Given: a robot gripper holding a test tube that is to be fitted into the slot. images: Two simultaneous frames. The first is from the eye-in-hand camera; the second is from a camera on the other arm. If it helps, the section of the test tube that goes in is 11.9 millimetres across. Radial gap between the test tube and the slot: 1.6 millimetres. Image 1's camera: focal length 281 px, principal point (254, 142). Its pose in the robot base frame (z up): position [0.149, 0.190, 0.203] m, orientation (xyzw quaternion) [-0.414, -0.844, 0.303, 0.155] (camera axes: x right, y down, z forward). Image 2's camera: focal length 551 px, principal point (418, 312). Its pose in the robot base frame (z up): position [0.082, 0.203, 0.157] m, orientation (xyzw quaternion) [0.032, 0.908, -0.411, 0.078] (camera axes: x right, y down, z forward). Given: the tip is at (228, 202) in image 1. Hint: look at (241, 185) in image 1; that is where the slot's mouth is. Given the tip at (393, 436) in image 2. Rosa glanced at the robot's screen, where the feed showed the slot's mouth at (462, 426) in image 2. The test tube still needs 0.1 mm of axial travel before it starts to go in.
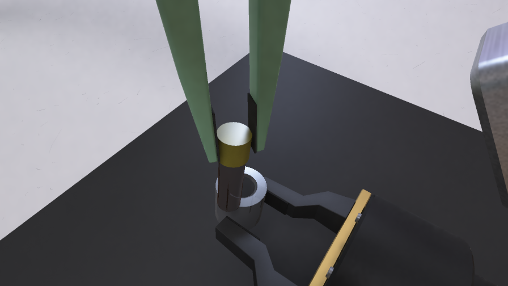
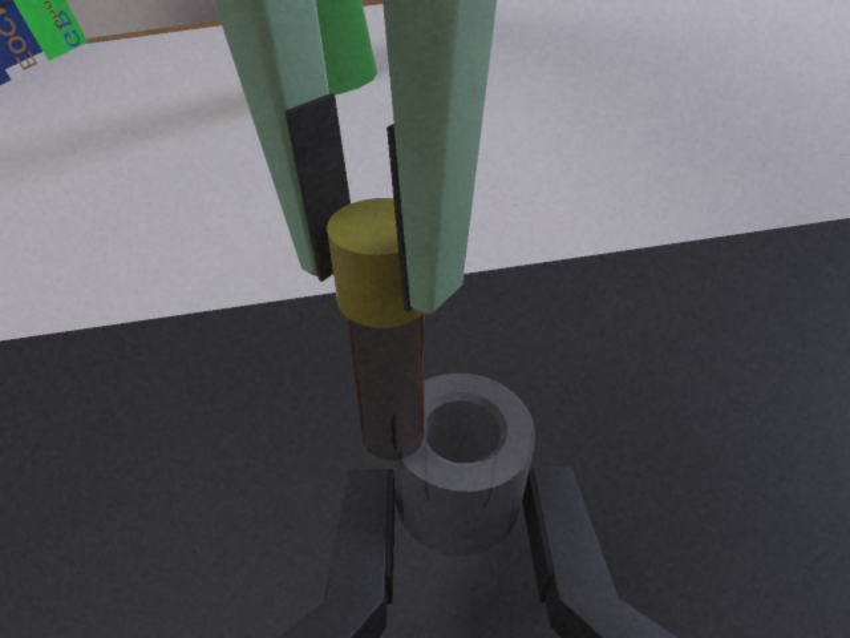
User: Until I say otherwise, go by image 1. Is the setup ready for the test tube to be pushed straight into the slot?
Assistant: Not yet. Move the test tube 5.7 mm to the right and 12.5 mm further from the camera. Then guide it straight in.
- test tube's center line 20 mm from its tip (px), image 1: (230, 177)
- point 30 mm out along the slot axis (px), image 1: (246, 145)
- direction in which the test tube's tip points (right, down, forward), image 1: [-0.11, 0.73, 0.68]
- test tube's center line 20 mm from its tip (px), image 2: (388, 365)
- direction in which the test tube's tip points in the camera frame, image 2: [0.01, 0.75, 0.66]
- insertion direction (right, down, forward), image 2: [0.01, 0.75, 0.66]
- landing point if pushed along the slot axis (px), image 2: (393, 436)
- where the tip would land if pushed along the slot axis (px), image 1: (228, 203)
